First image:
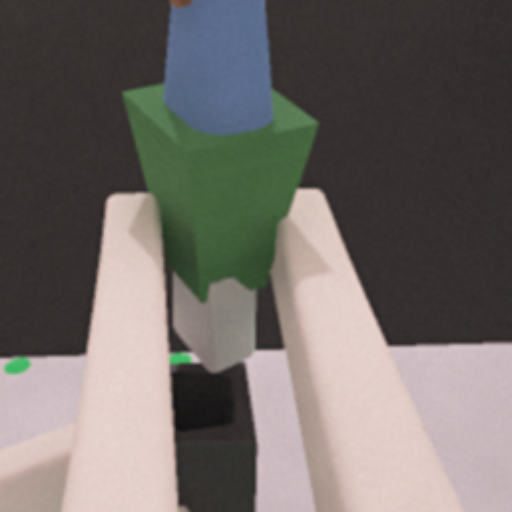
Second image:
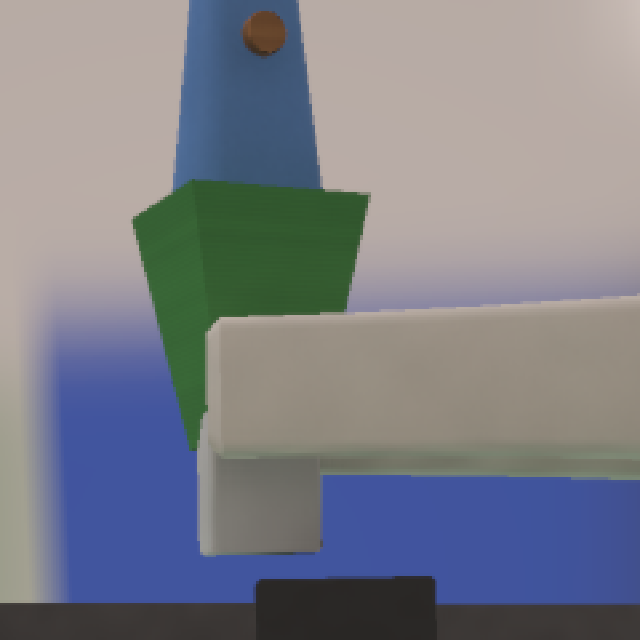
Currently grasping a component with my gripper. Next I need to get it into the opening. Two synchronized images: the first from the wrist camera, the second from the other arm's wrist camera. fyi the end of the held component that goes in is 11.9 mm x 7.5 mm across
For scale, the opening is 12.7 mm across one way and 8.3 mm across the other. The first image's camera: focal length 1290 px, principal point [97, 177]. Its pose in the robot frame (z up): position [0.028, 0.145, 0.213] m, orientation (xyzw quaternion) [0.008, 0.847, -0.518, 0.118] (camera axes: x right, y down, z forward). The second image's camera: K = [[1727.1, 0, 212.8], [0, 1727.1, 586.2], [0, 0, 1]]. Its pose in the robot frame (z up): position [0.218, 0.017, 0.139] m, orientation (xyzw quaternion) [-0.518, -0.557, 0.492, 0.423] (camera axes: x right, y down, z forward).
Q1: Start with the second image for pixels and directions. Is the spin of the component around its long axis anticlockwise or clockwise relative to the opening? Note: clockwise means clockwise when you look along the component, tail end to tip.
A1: Anticlockwise
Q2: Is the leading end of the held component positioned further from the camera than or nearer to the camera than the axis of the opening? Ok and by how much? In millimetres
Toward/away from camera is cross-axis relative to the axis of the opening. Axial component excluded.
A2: Further, 1.9 mm
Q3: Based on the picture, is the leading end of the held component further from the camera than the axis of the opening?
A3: Yes
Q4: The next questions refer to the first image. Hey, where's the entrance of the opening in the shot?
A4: [202, 399]
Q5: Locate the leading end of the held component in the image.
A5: [215, 344]
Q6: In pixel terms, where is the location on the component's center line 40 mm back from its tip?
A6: [217, 65]
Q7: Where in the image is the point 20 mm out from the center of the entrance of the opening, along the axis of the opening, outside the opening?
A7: [202, 266]
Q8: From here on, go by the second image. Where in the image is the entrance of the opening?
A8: [341, 578]
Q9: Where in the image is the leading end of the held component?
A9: [254, 553]
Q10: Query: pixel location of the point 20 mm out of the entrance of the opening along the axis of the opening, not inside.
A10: [337, 374]
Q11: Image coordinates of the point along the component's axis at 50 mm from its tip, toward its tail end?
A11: [244, 52]
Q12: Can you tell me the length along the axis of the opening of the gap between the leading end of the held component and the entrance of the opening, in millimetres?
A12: 2.7 mm
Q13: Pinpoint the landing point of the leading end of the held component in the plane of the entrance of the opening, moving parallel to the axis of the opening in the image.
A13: [255, 580]
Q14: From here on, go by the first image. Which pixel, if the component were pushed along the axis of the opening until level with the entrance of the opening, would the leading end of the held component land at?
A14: [215, 360]
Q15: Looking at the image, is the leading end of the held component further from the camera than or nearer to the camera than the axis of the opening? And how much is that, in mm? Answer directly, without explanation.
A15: Further, 8.6 mm
